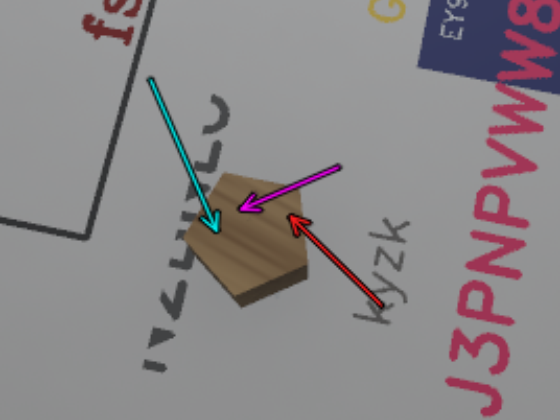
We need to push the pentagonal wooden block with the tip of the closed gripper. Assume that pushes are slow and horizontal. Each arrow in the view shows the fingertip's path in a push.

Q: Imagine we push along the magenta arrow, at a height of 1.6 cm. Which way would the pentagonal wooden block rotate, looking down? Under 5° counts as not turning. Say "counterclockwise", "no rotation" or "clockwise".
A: counterclockwise
